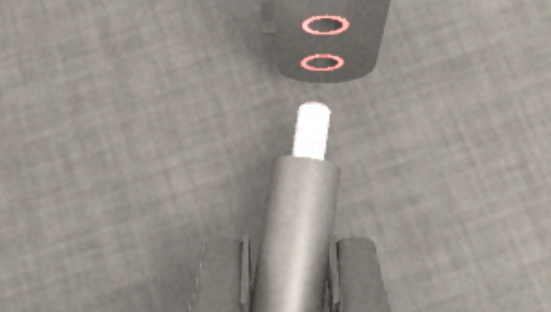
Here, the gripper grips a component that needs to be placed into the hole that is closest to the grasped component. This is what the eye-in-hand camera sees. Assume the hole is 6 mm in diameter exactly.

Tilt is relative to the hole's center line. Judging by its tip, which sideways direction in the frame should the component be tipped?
Left
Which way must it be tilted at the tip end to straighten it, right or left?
left
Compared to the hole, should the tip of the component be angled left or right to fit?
Left.
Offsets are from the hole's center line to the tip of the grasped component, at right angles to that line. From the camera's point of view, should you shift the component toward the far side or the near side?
The far side
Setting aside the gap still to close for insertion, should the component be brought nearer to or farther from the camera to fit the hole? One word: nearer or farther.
farther
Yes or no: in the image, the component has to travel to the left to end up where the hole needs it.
No
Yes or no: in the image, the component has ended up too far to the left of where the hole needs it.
Yes
